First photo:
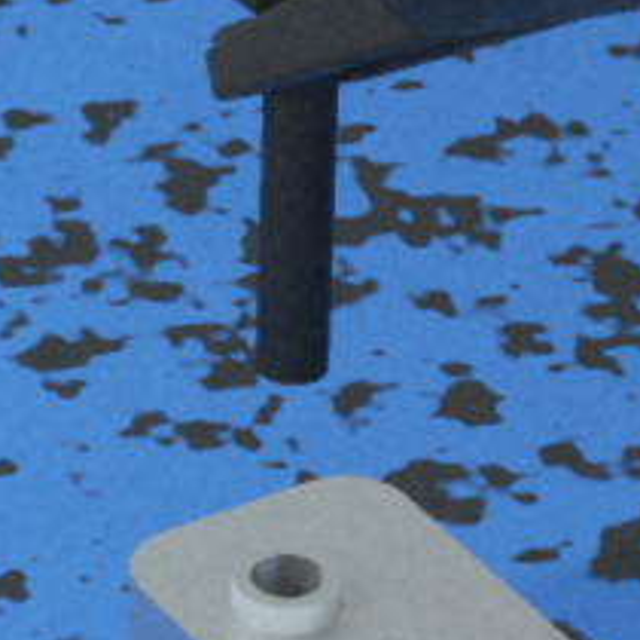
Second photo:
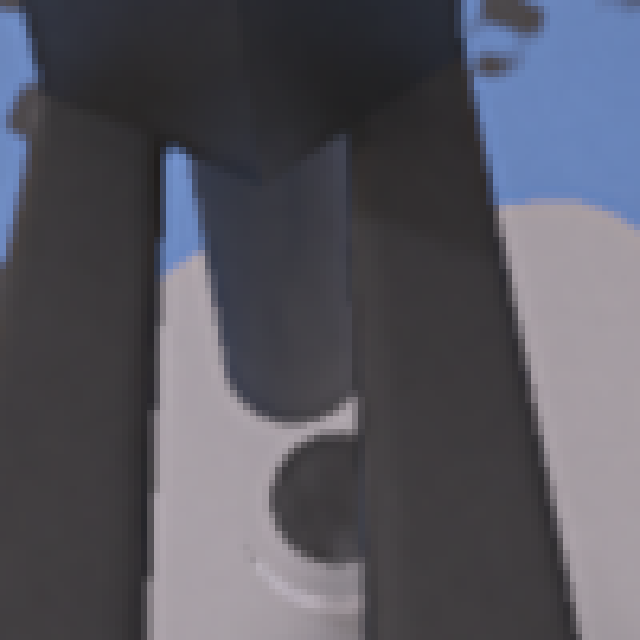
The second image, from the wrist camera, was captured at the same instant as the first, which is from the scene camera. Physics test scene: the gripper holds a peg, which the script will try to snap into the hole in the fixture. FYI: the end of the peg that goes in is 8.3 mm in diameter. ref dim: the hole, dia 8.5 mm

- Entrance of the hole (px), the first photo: (287, 576)
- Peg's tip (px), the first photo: (291, 370)
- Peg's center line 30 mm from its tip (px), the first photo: (299, 126)
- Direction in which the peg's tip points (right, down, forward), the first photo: [0.00, 0.91, 0.41]
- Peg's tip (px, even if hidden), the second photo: (295, 358)
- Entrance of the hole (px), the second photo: (336, 497)
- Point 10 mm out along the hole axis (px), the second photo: (322, 449)
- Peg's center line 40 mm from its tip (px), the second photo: (253, 40)
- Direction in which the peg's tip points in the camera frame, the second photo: [0.06, 0.58, 0.81]
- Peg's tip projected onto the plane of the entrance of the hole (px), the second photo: (337, 498)
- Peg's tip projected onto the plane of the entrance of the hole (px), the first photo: (287, 576)
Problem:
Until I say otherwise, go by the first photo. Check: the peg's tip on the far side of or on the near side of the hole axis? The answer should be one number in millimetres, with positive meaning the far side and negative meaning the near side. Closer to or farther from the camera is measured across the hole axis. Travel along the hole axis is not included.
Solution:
0.0
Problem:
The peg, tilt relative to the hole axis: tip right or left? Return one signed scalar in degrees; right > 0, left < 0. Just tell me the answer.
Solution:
-1
